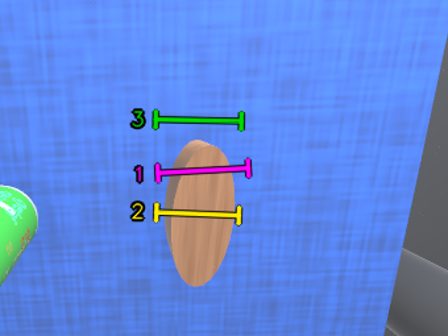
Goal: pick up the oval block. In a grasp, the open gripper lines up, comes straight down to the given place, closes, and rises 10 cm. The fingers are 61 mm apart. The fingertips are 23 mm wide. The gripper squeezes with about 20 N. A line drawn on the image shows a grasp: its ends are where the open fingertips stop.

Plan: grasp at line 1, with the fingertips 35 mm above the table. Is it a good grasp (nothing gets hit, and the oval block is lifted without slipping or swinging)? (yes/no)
yes
